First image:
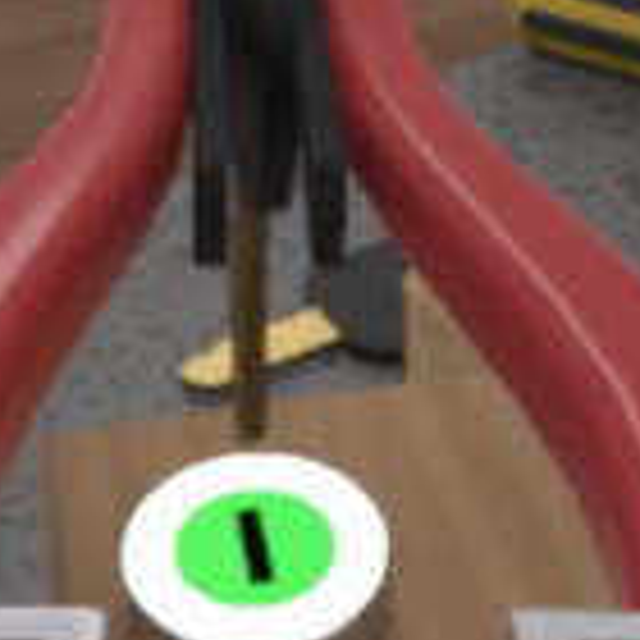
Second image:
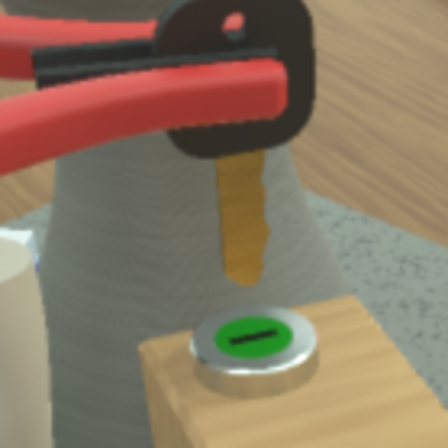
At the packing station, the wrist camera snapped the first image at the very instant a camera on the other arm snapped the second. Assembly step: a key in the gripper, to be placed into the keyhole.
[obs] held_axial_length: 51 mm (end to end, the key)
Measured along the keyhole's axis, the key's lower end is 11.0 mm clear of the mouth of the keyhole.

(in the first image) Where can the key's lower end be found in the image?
(246, 435)
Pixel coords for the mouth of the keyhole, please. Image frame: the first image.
(254, 546)
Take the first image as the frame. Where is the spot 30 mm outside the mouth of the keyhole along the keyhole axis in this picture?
(234, 236)
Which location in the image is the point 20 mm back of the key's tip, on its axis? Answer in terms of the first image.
(248, 223)
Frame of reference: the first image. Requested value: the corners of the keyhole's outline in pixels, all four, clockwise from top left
(232, 510), (260, 506), (277, 583), (249, 587)
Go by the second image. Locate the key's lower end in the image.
(248, 282)
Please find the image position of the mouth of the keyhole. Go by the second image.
(253, 337)
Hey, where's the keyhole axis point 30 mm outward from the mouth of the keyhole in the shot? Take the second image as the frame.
(239, 181)
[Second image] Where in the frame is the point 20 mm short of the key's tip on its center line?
(242, 178)
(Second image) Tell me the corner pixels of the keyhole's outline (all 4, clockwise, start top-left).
(227, 339), (275, 328), (279, 335), (231, 346)
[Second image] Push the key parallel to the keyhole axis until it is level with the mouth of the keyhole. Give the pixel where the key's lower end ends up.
(253, 337)
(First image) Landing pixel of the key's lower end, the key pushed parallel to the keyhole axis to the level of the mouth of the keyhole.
(253, 546)
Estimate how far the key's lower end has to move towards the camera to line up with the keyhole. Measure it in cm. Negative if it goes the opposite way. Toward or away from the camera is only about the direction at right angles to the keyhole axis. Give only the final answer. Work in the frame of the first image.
0.00
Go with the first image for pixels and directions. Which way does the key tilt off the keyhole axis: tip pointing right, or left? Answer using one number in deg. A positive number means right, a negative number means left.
-4
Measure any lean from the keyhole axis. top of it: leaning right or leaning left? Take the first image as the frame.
right
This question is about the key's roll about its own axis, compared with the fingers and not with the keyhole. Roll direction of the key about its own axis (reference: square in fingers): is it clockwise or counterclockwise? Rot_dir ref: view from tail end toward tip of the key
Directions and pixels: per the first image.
counterclockwise
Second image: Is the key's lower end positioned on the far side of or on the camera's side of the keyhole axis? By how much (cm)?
0.01 cm to the far side
